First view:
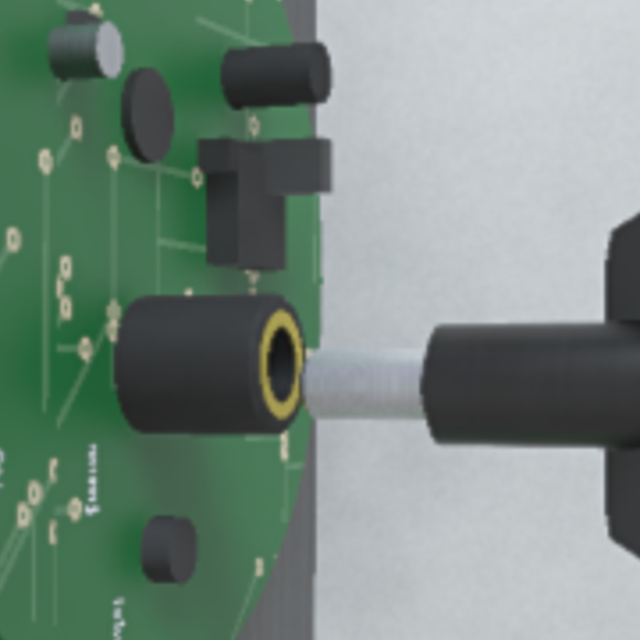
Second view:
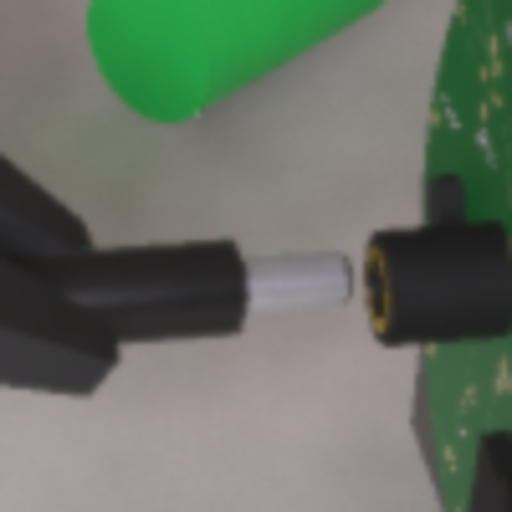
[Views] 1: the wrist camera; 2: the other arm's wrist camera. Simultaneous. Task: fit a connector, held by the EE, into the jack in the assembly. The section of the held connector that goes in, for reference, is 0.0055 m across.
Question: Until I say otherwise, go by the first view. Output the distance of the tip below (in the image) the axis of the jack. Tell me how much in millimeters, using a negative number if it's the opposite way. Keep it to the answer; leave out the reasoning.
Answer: 2

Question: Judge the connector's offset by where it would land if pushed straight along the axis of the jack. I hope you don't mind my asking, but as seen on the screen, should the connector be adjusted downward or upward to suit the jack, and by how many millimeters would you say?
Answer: Upward, 2 mm

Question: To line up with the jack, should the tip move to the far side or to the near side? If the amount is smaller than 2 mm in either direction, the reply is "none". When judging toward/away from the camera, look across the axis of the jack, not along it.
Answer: none

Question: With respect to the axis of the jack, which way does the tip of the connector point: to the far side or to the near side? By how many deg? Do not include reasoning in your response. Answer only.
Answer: 0°
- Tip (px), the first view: (307, 384)
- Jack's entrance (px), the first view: (281, 364)
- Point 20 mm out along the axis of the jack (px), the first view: (529, 364)
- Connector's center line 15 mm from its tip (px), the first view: (493, 384)
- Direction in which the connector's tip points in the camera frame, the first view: [-0.91, 0.00, 0.41]
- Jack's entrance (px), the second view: (377, 289)
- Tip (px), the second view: (349, 278)
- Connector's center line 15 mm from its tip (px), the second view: (193, 290)
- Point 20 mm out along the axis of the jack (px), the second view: (169, 306)
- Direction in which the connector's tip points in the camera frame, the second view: [0.99, -0.08, 0.09]
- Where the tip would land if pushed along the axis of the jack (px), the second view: (373, 276)
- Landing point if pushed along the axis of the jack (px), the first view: (279, 384)
